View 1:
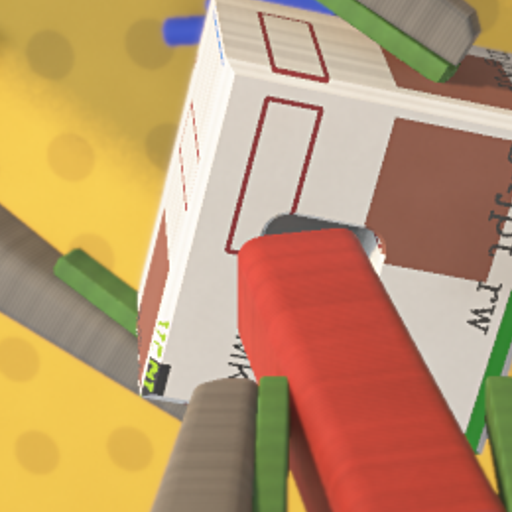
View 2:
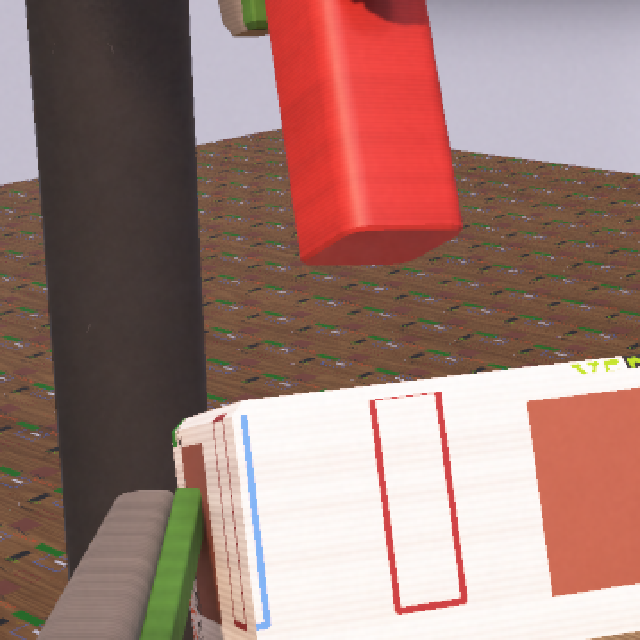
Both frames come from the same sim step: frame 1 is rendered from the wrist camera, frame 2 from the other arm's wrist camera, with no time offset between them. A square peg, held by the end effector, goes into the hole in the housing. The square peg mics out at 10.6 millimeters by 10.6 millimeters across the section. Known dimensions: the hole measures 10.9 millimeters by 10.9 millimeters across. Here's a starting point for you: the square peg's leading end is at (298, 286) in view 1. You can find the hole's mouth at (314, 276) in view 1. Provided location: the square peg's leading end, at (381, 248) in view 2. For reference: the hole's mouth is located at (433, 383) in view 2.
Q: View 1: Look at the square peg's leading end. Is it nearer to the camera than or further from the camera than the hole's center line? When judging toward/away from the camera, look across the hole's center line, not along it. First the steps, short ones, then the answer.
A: View 1: tip at (298, 286), hole at (314, 276)
View 2: tip at (381, 248), hole at (433, 383)
Let g be the gap along the axis, d the offset away from view 1's camera, and s the offset to the right in view 1
s ≈ -1.6 mm
In view 1 it looks 0.5 mm out along the axis: 0.46 g + 0.89 d + 0.01 s = 0.5
In view 2 it looks 11.0 mm out along the axis: 1.0 g - 0.02 d - 0.02 s = 11.0
Solving: g = 10.9 mm, d = -5.0 mm
So: Nearer
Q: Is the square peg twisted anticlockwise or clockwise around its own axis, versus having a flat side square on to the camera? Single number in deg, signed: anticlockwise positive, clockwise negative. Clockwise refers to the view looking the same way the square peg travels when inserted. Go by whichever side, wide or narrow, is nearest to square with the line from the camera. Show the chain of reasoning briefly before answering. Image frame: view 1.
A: Across its tip, its midline runs from (236, 292) to (359, 279)
Square to the camera, that would run from (241, 312) to (355, 260)
So it's rolled about 21° clockwise
So: -21
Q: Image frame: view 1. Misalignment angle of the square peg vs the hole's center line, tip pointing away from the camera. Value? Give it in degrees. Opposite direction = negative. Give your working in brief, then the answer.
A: Tip at (298, 286)
30 mm back along its center line: (392, 493)
If it were straight, that would be at (341, 483)
The difference has a component of 23.4 px further from the camera
At about 12.19 px/mm, that's 23.4 / 12.19 = 1.9 mm
Its back end leans asin(1.9 / 30) = 4° that way, so its tip points nearer to the camera
So: -4
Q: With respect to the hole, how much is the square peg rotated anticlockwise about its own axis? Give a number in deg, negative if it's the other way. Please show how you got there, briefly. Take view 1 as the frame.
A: Across its tip, its midline runs from (236, 292) to (359, 279)
Matched to the hole, that would run from (238, 278) to (356, 293)
So it's rolled about 15° anticlockwise
So: 15
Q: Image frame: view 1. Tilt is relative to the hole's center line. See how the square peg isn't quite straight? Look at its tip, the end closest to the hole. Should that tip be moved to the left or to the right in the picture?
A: Right
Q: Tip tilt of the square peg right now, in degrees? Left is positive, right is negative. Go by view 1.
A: +6°
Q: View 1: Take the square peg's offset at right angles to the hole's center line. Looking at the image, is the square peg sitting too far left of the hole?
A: Yes
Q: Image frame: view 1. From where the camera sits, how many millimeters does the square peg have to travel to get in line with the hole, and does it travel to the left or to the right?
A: 1.6 mm, to the right
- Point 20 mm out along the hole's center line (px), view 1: (341, 387)
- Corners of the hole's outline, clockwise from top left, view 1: (271, 212), (387, 234), (356, 338), (242, 317)
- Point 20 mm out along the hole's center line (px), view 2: (402, 139)
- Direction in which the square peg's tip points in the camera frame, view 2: [0.15, 0.96, -0.25]
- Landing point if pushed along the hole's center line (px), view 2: (398, 385)
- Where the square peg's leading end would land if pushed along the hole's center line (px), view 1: (286, 231)
